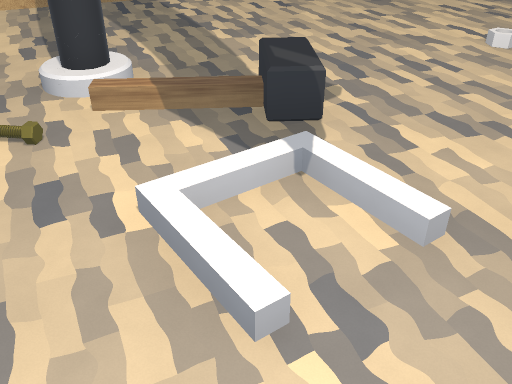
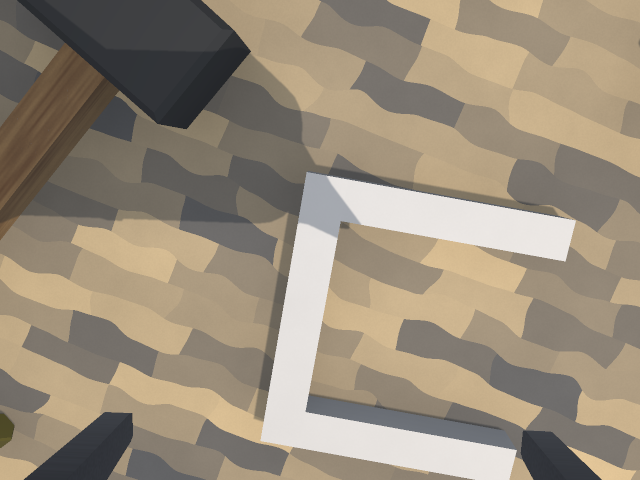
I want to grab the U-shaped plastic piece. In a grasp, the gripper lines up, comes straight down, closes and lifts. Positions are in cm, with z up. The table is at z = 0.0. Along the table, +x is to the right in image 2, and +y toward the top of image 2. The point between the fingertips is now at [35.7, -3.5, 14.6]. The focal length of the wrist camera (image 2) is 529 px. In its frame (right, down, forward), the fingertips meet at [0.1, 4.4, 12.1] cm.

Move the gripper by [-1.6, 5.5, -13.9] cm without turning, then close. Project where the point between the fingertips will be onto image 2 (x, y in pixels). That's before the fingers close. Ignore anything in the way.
[296, 172]

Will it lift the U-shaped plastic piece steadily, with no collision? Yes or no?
No
